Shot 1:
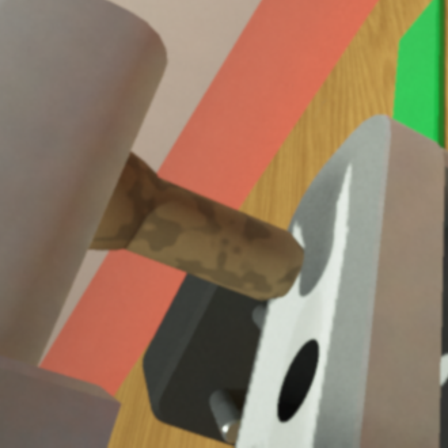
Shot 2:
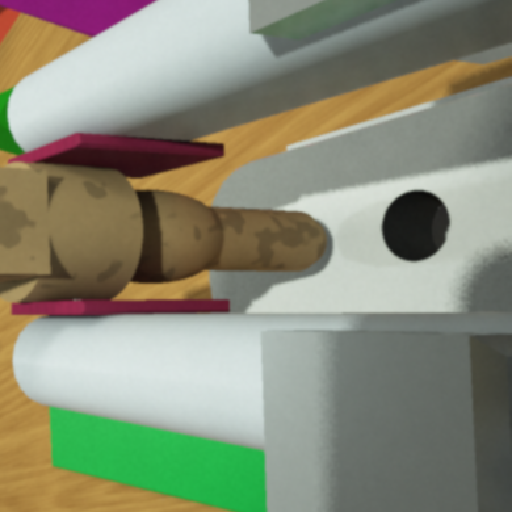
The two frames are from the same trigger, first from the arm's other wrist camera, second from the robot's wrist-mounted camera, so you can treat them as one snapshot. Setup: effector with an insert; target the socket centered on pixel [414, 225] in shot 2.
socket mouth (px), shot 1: (298, 379)
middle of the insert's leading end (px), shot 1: (290, 271)
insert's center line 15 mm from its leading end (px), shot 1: (154, 218)
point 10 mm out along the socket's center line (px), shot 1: (200, 342)
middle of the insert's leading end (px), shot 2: (307, 241)
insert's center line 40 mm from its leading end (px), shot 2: (19, 232)
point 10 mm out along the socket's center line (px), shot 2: (343, 223)
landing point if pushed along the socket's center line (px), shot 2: (324, 242)
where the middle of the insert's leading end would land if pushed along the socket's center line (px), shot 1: (313, 281)
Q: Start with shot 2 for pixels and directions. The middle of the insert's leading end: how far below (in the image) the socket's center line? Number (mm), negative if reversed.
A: 2.2
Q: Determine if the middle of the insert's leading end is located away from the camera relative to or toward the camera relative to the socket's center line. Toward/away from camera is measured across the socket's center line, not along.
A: away
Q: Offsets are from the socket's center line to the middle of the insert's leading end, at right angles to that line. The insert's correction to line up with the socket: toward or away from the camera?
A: Toward
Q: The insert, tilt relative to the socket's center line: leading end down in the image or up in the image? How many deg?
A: 0°
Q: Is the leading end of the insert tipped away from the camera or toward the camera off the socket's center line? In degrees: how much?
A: away, 2°
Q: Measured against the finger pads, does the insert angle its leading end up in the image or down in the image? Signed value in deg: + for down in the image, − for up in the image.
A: 0
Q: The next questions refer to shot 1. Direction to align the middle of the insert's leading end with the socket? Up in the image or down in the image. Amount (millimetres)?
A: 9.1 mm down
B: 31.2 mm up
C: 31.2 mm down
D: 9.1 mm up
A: A
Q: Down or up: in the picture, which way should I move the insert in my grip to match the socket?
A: down
